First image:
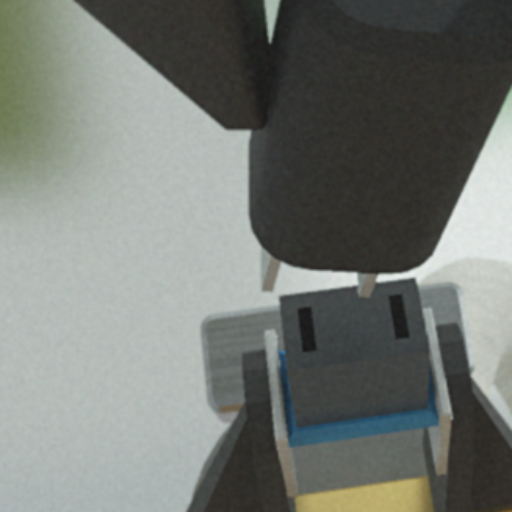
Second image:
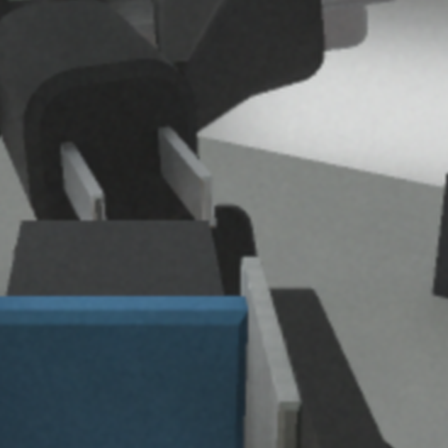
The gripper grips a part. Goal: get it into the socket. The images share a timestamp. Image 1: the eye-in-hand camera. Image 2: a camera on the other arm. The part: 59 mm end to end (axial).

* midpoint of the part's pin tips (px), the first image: [314, 275]
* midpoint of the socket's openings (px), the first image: [353, 322]
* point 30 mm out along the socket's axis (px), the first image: [345, 206]
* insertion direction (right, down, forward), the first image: [0.01, 0.58, 0.82]
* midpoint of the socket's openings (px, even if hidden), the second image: [115, 271]
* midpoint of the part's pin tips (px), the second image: [154, 212]
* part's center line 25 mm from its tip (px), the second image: [105, 141]
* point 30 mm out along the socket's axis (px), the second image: [115, 172]
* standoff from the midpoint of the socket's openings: 10.3 mm
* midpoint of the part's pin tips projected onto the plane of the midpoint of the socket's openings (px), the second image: [157, 249]
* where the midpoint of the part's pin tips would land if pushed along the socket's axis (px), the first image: [318, 311]

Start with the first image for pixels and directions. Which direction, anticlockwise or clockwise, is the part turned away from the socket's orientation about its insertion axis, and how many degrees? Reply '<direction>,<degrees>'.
clockwise,5

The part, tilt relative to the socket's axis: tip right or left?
left

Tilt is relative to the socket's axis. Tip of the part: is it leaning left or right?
Left.

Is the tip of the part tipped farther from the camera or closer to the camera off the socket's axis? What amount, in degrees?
1 deg closer

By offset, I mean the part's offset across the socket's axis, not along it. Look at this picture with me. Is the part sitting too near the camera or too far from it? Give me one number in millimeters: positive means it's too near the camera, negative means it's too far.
-2.2 mm

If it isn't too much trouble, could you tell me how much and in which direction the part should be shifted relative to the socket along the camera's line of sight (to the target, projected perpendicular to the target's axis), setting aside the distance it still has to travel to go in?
2.2 mm toward the camera

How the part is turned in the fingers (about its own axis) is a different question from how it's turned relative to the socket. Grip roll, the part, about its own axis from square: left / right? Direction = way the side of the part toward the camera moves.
right
